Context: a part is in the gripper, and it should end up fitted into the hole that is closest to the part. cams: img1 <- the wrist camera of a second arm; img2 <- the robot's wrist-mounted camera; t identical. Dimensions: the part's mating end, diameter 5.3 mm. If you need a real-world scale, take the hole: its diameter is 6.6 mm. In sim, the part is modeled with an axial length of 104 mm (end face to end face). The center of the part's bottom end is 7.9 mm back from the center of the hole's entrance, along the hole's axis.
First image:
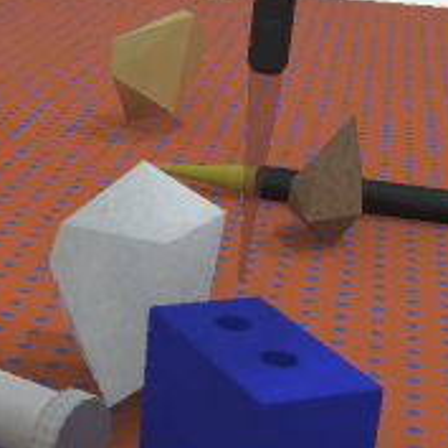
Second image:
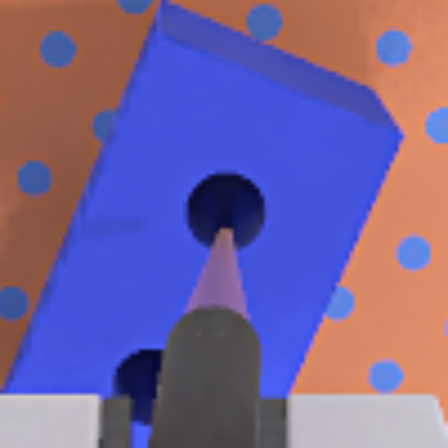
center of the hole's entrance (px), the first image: (234, 323)
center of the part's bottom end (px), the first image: (240, 280)
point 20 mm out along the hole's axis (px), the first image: (246, 208)
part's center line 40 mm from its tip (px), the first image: (270, 36)
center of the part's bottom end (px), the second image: (225, 234)
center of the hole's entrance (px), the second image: (225, 212)
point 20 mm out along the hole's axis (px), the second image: (229, 254)
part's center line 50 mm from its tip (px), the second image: (206, 414)
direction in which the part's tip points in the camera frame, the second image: [0.06, -0.33, 0.94]
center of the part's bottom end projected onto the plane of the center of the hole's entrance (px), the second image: (223, 218)
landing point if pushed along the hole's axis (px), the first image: (236, 324)
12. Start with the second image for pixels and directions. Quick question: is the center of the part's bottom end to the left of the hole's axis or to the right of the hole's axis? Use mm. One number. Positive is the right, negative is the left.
-0.2
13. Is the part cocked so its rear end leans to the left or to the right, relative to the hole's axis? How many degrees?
left, 2 deg
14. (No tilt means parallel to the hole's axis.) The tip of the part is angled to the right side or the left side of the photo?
It is angled to the right side.
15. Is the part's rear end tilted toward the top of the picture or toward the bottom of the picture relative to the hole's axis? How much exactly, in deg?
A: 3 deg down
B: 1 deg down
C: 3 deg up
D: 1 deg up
A
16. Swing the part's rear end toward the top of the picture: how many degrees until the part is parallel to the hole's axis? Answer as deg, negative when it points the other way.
3
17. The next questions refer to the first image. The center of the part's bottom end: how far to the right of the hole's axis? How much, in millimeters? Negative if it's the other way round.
0.3
